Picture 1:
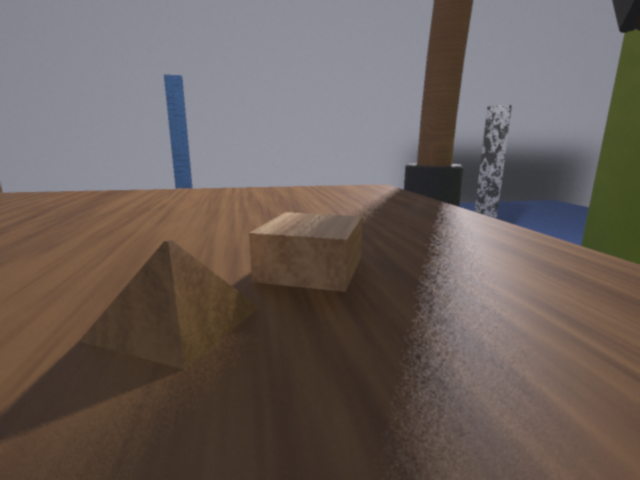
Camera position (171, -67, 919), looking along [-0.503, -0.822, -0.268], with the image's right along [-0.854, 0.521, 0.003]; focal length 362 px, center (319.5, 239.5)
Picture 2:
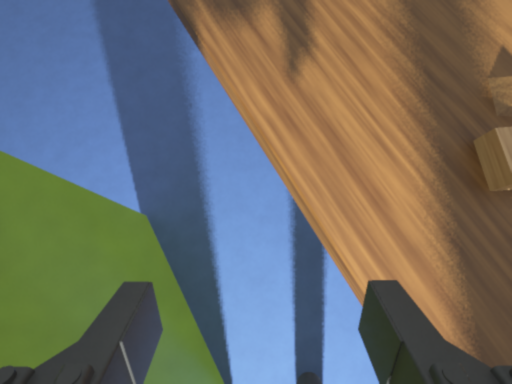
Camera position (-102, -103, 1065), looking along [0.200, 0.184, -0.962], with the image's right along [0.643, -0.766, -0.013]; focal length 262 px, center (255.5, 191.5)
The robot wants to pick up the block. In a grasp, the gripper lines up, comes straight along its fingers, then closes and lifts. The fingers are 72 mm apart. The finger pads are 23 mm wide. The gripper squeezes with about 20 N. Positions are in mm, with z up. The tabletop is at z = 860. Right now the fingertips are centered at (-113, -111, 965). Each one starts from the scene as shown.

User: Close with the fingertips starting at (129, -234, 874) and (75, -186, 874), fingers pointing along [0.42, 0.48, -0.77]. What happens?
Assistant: It's held firmly, and lifts cleanly.

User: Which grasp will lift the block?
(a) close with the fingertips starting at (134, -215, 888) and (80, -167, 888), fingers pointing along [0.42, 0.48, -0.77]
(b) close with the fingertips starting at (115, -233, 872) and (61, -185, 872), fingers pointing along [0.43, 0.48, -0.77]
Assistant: (b)

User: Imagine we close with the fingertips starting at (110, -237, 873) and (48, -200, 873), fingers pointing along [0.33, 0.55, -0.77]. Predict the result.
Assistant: It's held firmly, and lifts cleanly.

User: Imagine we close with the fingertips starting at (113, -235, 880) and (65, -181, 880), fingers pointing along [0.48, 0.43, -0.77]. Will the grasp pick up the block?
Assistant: Yes

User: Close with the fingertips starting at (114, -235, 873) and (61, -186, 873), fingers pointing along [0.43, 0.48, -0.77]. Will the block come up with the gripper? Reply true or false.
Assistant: true

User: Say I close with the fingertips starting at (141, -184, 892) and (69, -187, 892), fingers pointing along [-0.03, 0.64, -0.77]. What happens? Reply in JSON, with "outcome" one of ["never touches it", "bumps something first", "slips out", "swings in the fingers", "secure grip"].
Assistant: {"outcome": "never touches it"}

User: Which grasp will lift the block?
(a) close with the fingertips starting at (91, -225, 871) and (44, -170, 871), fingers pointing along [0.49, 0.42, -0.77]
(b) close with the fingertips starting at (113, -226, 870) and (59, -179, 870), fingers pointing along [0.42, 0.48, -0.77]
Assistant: (b)
